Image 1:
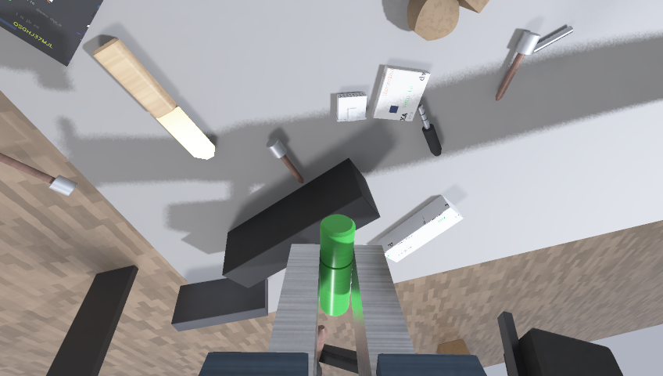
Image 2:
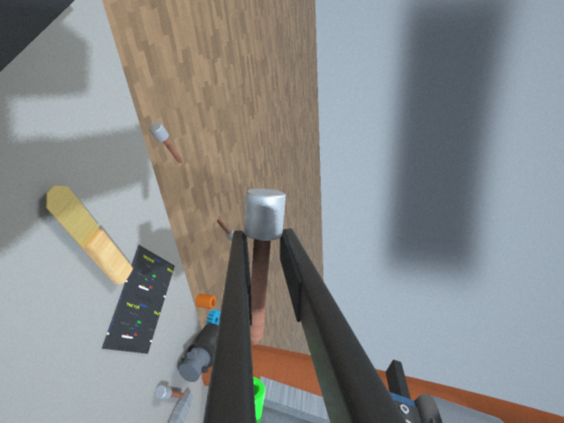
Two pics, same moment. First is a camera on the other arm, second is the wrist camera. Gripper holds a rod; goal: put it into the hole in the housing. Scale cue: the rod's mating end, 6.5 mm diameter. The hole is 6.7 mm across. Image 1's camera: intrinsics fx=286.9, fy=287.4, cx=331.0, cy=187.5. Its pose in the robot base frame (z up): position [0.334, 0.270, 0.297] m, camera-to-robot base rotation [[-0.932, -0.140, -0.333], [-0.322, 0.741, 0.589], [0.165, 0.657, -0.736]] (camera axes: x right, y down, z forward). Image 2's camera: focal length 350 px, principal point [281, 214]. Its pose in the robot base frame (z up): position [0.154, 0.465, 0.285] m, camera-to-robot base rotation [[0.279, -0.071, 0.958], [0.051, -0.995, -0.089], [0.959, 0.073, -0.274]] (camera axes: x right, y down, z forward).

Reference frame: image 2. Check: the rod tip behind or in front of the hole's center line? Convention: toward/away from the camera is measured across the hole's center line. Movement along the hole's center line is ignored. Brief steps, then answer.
Image 2: tip at [254, 343], hole at [250, 388]
Image 1: tip at [322, 327], hole at [334, 303]
Let g be the gap along the axis, d the offset away from image 2's camera, and s the offset to the right in image 2
s ≈ -0.8 mm
In image 2 it looks 16.5 mm out along the axis: 0.65 g + 0.76 d = 16.5
In image 1 it looks -5.2 mm across the axis (right is positive): -1.0 d - 0.04 s = -5.2
Solving: g = 19.3 mm, d = 5.2 mm
Final answer: Behind

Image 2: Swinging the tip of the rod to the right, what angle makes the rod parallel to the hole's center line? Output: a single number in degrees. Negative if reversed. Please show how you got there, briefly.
Tip at [254, 343]
50 mm back along its center line: [263, 225]
If it were straight, that would be at [269, 233]
The difference has a component of 7.6 px to the left
At about 2.78 px/mm, that's 7.6 / 2.78 = 2.7 mm
Its back end leans asin(2.7 / 50) = 3° that way, so its tip points to the right
Final answer: -3

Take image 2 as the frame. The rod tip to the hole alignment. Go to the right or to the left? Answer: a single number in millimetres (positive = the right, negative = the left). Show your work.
Tip at [254, 343], hole at [250, 388]
Gap along the axis ≈ 19.3 mm
Pushed straight in, it lands at [249, 377]
Its miss has a component of 1.8 px to the left
Scale that way ≈ 2.38 px/mm
Offset = 1.8 / 2.38 = 0.8 mm
Final answer: 0.8

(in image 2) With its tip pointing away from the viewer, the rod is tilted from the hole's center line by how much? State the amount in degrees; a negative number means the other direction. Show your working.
Tip at [254, 343]
50 mm back along its center line: [263, 225]
If it were straight, that would be at [269, 233]
The difference has a component of 9.2 px away from the viewer
At about 1.21 px/mm, that's 9.2 / 1.21 = 7.6 mm
Its back end leans asin(7.6 / 50) = 9° that way, so its tip points toward the viewer
Final answer: -9

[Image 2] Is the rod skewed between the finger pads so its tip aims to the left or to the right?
Left

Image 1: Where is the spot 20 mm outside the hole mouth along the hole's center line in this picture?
[333, 330]

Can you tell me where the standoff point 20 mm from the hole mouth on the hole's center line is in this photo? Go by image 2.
[255, 351]

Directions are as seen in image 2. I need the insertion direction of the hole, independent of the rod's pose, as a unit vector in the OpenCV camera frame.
[-0.14, 0.91, 0.39]

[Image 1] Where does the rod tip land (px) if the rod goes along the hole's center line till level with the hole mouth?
[322, 300]
